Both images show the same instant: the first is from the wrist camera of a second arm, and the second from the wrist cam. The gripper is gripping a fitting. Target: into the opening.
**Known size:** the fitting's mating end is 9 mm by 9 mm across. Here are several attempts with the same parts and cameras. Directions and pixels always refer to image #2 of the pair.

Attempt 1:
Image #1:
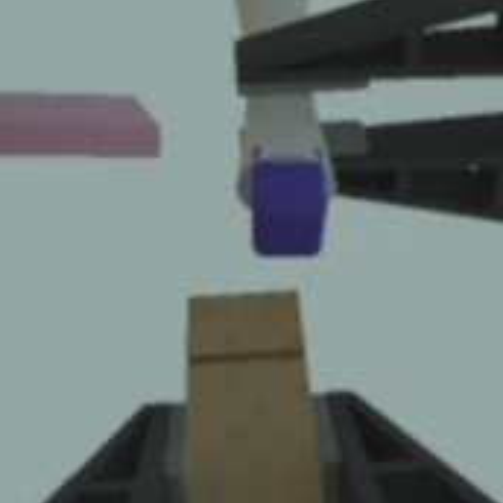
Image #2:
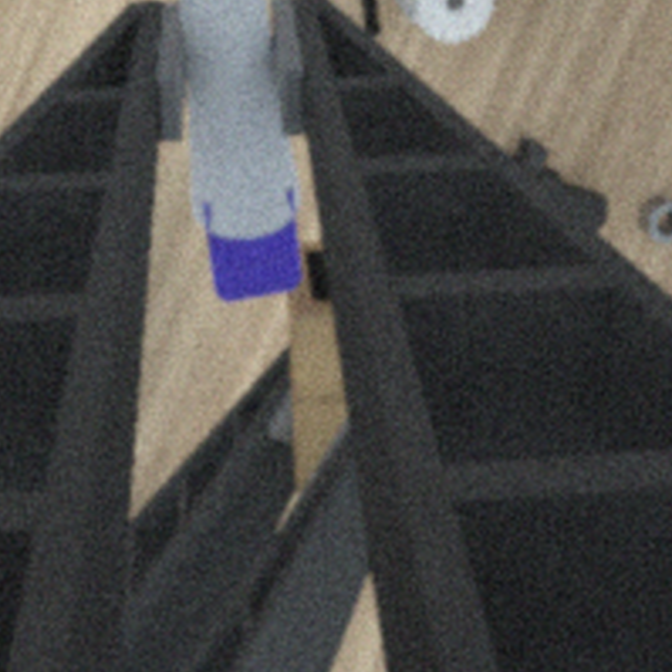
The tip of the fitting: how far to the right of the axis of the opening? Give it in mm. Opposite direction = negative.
-10.3

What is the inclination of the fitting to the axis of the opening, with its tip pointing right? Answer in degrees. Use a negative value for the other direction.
3

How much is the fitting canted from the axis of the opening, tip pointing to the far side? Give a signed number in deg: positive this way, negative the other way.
2

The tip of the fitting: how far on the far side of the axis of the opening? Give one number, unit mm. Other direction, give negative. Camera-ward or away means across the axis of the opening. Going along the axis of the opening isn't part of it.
-7.0

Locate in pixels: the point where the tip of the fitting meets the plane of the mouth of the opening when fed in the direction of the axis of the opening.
[257, 316]

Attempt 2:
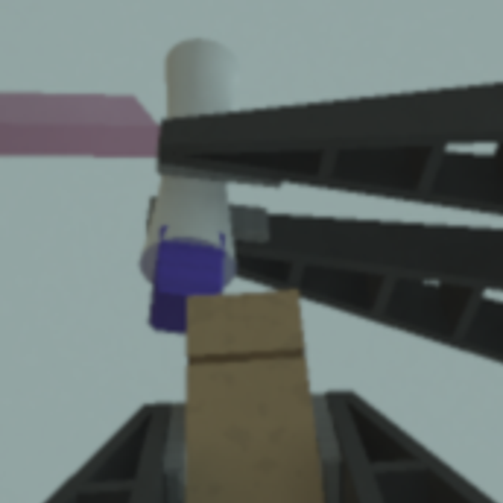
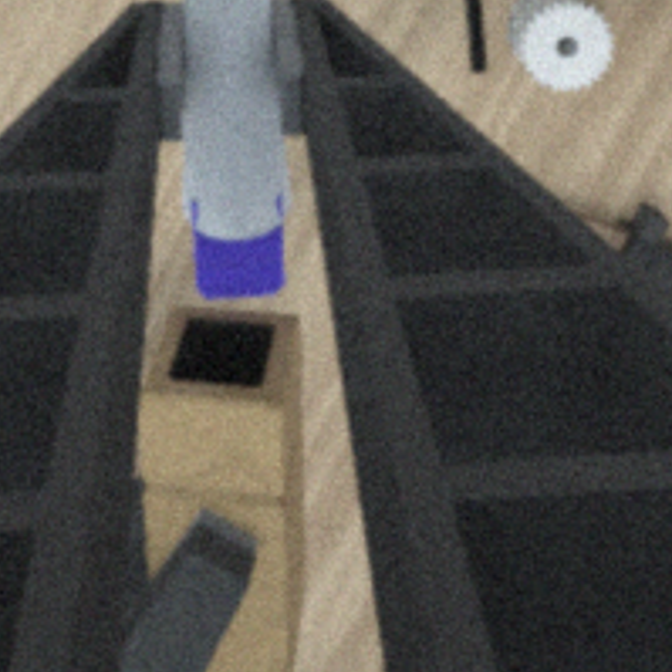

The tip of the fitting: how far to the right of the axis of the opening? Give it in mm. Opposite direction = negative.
2.1

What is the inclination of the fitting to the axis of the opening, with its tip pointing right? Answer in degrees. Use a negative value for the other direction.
1

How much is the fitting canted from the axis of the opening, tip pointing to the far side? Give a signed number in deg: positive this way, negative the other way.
3

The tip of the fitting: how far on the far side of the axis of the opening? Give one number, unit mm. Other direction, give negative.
7.5

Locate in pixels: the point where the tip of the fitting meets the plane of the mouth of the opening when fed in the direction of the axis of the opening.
[241, 302]

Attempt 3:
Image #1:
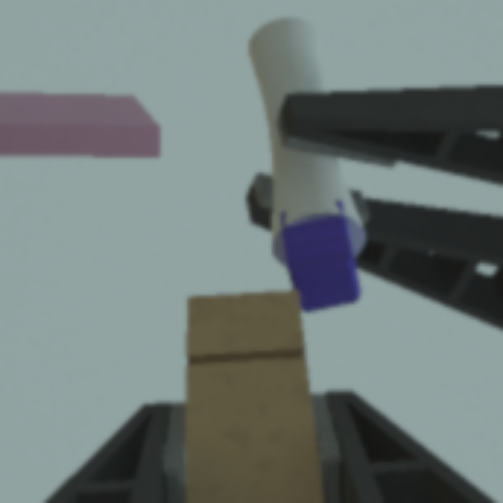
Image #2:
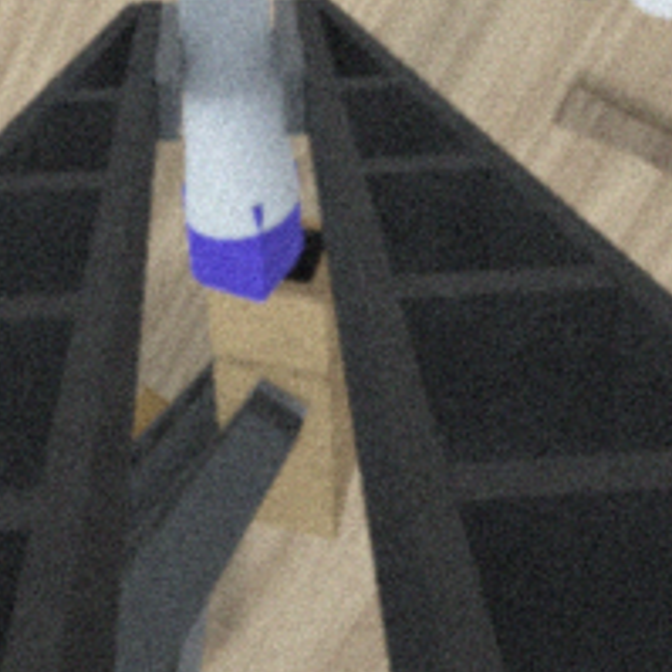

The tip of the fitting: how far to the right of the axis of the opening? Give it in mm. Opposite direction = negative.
-3.8

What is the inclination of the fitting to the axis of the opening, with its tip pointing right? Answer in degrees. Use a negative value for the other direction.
1

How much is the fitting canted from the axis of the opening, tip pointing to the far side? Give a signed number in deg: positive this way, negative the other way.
-2

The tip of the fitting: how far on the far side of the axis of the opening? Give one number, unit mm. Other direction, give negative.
-10.5

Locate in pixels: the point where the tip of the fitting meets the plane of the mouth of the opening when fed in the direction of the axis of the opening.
[252, 318]

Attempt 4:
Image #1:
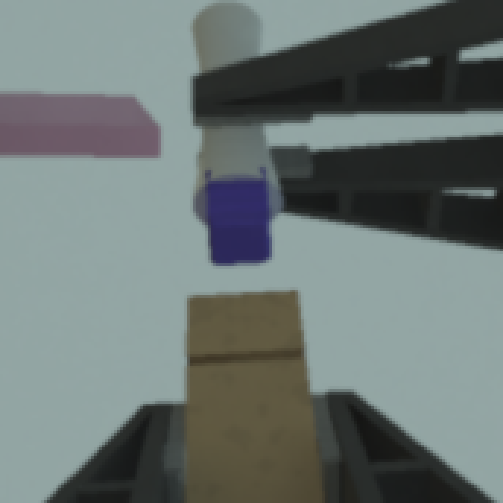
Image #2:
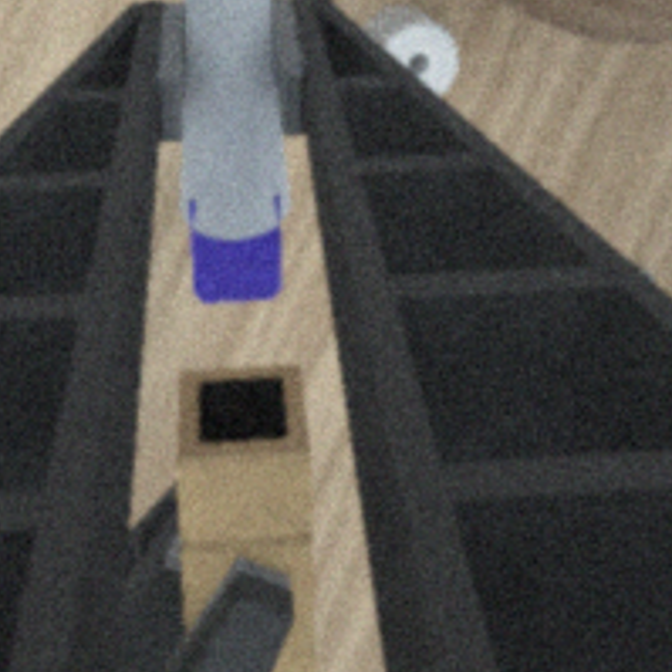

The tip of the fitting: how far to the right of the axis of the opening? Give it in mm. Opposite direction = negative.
0.0

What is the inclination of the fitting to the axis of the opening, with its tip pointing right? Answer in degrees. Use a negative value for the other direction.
0

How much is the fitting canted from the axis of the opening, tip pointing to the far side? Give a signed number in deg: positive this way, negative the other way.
0

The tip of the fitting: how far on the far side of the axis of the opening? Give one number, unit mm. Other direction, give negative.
0.0

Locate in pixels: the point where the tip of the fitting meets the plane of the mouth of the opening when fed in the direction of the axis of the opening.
[242, 408]

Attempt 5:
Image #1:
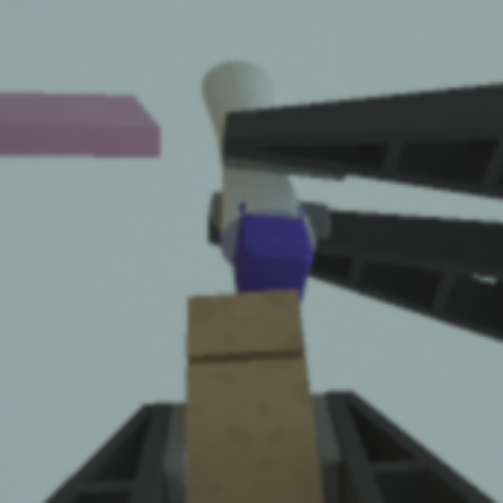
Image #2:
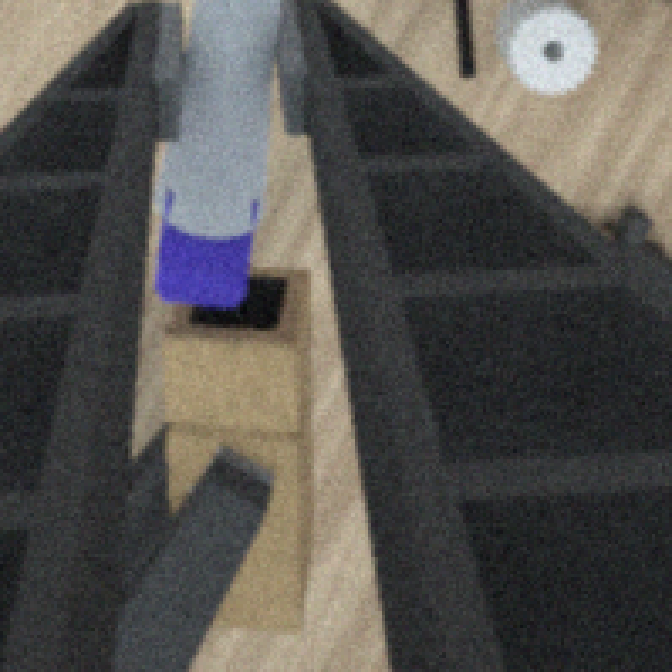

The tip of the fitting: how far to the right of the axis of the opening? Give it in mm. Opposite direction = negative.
-4.3

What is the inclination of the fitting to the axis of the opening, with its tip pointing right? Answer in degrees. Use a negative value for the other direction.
-9

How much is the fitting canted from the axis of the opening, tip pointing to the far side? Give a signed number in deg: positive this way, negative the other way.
-1

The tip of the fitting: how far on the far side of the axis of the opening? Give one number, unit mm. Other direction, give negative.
-3.5

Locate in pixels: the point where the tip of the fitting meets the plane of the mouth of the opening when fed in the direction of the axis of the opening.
[200, 323]
